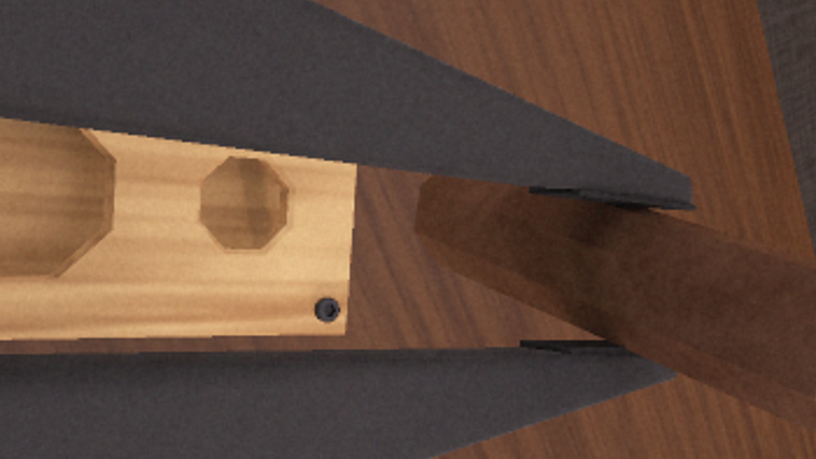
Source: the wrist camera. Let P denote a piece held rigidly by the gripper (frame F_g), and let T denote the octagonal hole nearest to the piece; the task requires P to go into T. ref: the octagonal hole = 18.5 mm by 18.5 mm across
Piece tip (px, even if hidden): (464, 212)
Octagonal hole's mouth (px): (247, 204)
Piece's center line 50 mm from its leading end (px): (642, 279)
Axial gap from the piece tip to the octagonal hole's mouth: 75.2 mm
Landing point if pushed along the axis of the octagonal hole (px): (229, 178)
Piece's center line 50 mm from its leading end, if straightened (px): (687, 244)

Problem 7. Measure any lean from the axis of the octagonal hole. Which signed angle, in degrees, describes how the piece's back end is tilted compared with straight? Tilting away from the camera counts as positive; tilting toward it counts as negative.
-8°

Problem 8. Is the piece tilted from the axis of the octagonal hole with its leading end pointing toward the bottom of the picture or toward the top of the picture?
Up

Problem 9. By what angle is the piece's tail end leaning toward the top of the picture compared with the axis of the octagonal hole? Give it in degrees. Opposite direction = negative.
-6

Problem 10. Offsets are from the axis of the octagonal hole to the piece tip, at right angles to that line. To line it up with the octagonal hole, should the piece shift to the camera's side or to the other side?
the other side
